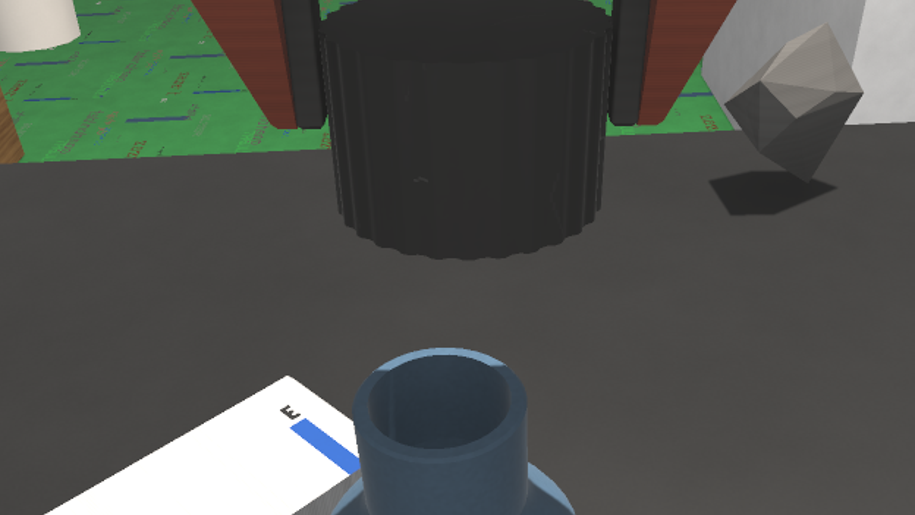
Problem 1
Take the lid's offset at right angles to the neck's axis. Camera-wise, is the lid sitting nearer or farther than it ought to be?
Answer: nearer
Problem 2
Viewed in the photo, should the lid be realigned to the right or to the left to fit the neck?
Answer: Left
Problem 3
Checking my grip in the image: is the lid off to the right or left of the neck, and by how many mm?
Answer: Right, 4.6 mm
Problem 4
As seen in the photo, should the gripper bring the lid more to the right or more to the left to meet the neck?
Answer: It should bring it more to the left.
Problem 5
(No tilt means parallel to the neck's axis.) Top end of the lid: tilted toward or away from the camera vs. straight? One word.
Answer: away
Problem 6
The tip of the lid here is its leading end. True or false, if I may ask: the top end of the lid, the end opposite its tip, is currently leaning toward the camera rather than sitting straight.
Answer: False
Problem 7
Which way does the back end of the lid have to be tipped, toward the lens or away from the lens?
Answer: Toward the lens
